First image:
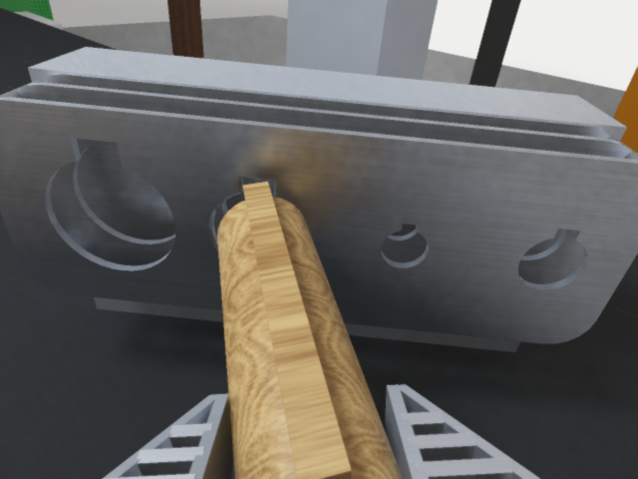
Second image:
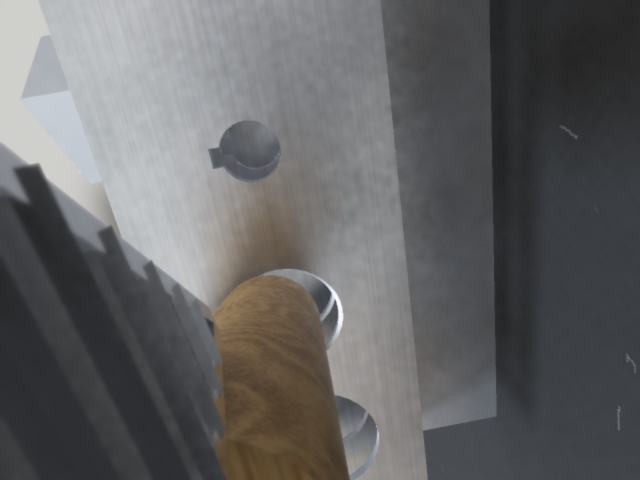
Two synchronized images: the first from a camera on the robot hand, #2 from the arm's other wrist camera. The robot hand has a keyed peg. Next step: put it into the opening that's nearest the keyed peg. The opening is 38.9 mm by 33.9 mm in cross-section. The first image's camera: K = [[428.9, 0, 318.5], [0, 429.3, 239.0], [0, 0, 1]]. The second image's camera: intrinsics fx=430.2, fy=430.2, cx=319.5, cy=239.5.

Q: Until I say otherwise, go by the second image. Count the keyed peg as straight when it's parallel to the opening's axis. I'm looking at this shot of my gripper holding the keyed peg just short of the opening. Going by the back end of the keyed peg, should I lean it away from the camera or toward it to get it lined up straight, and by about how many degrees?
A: Away from the camera, 16.7°
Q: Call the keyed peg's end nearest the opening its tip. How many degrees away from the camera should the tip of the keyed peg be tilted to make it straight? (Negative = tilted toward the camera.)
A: -16.7°
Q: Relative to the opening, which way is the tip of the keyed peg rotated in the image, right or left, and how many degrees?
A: Right, 2.8 degrees
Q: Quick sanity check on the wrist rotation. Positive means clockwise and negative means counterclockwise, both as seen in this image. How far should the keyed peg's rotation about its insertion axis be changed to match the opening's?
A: 7.3°
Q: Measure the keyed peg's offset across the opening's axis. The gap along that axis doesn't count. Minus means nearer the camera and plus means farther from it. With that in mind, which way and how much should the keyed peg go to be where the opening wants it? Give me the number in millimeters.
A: +2 mm
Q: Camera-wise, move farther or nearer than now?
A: Farther
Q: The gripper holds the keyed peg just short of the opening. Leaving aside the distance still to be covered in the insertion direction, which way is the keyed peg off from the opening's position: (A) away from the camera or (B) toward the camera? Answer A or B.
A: B
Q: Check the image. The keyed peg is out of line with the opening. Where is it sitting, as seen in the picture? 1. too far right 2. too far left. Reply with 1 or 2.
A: 2
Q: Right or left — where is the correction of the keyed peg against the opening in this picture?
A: Right
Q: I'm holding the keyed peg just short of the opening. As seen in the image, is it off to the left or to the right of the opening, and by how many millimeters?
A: To the left, 5 mm
